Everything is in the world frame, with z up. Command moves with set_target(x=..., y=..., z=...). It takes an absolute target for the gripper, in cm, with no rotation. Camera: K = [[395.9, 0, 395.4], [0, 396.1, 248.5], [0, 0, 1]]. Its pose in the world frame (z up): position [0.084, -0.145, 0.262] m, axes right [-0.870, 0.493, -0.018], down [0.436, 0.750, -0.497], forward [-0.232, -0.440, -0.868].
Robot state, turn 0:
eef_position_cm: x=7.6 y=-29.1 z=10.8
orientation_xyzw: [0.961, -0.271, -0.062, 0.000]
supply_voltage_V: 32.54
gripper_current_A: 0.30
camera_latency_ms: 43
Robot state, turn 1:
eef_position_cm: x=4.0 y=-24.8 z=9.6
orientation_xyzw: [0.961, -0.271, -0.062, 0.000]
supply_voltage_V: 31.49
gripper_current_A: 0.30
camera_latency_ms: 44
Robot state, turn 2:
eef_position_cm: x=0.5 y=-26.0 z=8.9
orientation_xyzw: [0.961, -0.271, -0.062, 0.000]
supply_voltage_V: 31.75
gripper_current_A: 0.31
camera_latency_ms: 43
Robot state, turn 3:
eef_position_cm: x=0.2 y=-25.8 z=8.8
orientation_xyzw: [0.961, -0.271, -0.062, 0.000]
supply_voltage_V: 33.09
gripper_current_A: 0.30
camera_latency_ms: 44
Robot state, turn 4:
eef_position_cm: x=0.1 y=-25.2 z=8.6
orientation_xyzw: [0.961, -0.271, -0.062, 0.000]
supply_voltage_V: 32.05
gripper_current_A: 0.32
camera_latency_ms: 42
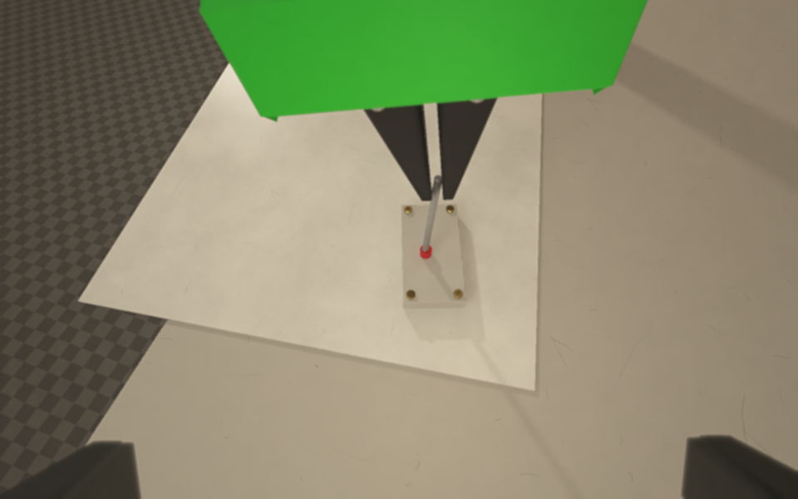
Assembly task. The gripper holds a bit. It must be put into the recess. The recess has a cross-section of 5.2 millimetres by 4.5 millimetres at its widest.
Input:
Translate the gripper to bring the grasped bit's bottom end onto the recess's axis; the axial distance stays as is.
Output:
set_target(x=0.0, y=-25.2, z=8.6)
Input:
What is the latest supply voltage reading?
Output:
32.05 V
